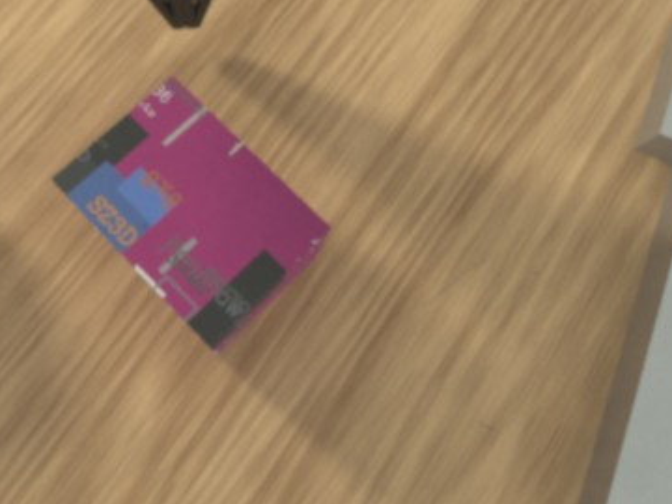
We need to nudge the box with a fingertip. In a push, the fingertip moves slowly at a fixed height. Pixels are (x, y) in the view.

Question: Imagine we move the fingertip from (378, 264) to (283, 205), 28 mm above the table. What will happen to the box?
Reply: It slides, and turns counterclockwise by about 15° (seen from above).
